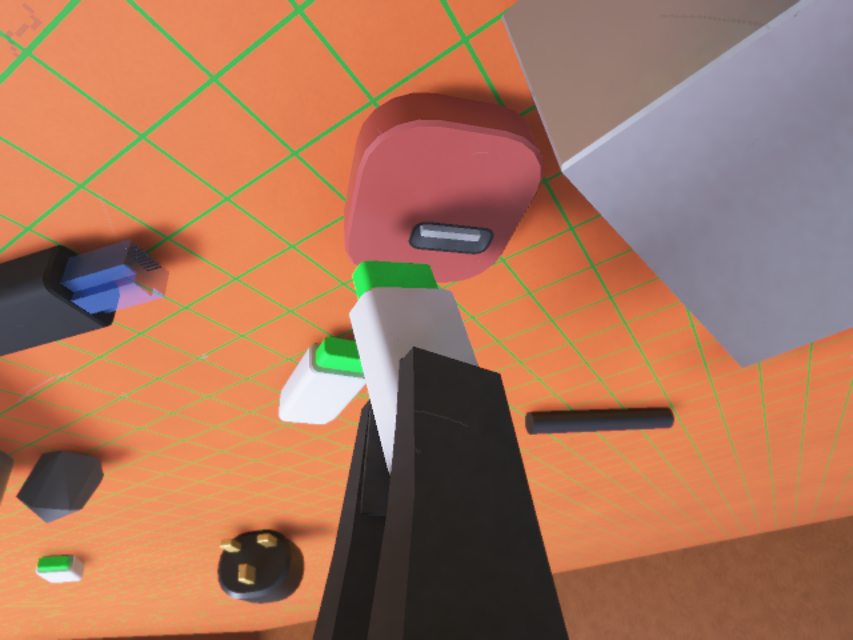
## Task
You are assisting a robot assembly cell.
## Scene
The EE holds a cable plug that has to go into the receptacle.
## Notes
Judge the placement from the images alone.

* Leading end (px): [392, 270]
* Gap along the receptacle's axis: 8.7 mm
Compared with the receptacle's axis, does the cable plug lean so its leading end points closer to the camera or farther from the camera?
Closer
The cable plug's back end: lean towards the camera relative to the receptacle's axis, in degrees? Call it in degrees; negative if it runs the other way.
-8
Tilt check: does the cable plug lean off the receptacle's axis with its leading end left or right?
Left
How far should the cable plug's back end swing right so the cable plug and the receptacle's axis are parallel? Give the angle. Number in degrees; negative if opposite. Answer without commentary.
-9
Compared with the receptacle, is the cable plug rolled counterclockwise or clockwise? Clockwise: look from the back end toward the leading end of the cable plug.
Clockwise
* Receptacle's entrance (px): [451, 238]
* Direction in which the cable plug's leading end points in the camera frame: [-0.28, -0.87, 0.41]
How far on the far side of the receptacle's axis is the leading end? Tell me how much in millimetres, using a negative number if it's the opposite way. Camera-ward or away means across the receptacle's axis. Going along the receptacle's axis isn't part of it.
-3.3
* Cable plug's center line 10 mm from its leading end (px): [405, 315]
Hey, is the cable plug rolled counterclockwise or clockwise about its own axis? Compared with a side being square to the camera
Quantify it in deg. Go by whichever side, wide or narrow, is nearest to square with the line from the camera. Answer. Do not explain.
34° clockwise
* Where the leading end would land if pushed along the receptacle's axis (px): [388, 236]
